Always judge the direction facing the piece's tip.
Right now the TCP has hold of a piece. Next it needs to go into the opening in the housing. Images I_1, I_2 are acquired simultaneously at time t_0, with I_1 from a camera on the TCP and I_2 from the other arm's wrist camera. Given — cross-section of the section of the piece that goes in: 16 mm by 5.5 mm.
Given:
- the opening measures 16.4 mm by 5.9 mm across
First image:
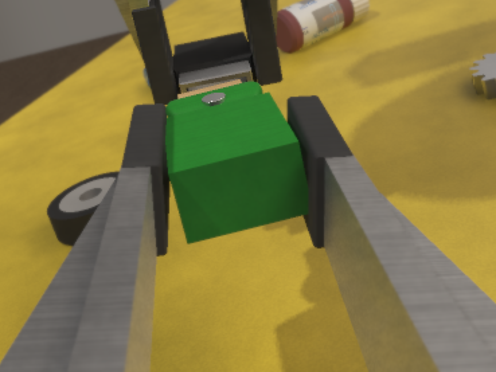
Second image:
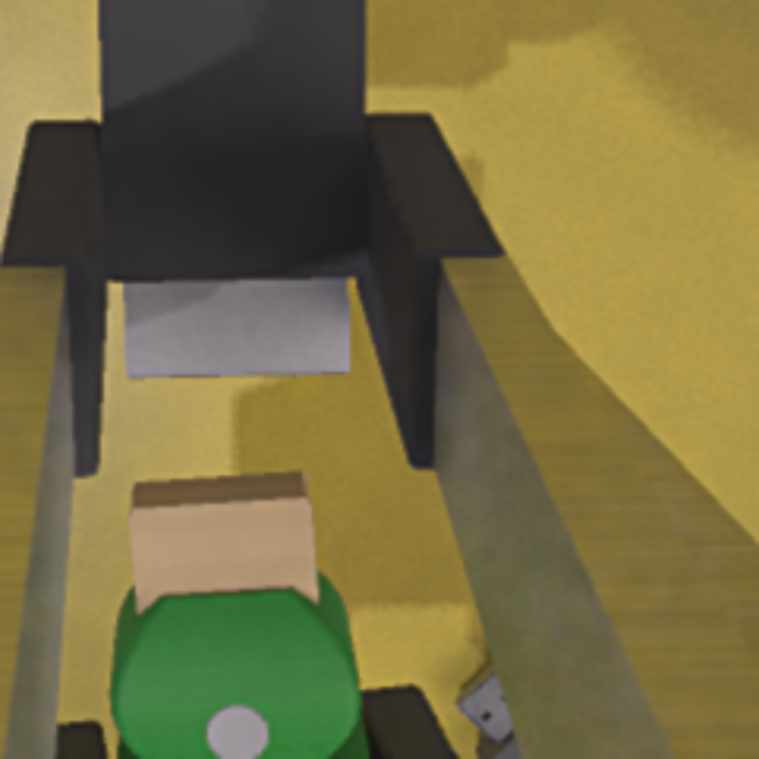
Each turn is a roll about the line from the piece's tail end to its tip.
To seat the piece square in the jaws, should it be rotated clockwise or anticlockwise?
anticlockwise
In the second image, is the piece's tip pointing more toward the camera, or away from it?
toward
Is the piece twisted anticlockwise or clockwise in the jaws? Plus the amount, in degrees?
10 deg clockwise
